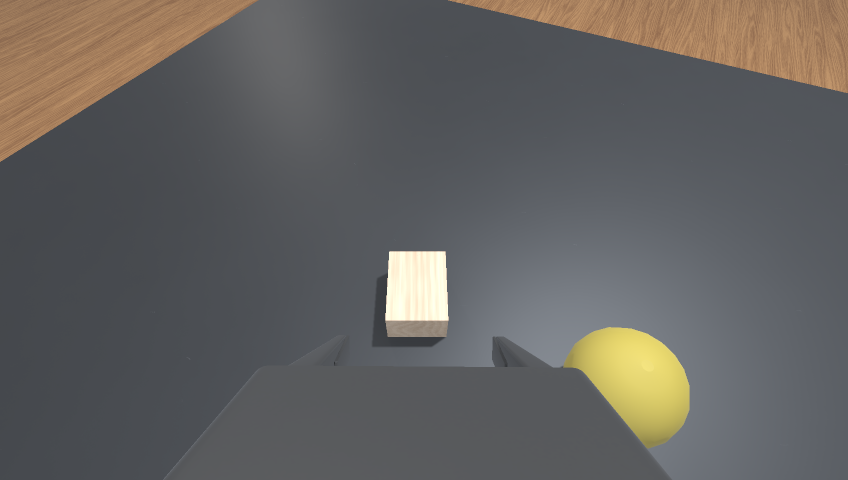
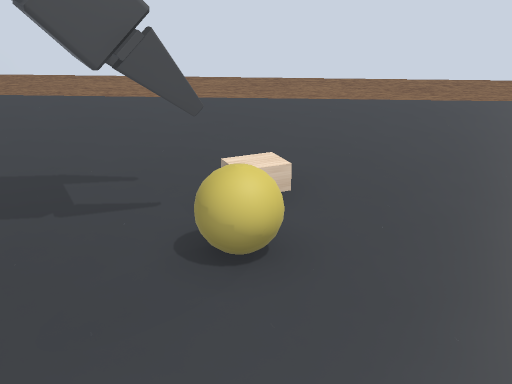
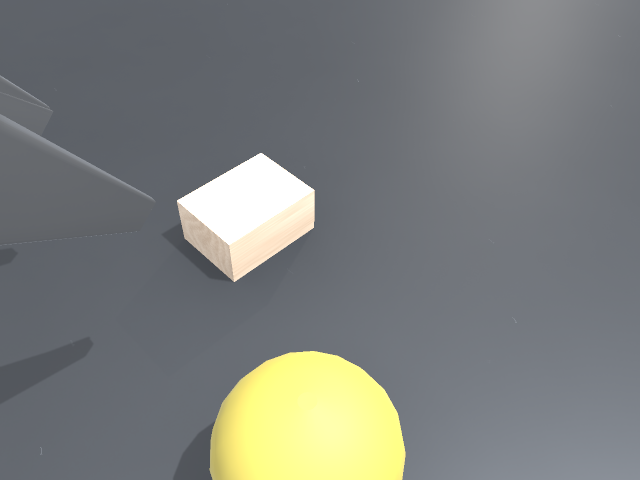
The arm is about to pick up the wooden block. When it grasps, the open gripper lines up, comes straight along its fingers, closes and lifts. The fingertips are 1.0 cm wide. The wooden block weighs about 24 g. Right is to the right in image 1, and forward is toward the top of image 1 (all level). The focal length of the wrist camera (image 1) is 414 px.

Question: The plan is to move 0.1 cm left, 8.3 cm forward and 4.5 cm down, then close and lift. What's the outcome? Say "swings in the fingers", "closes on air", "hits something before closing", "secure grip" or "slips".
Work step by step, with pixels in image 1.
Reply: Open fingertips: (372, 245) and (467, 246)
Their height above the table: 3.2 cm
Way in: clear.
Between the pads: nothing. They close 0.8 cm to the side of it.
Answer: closes on air
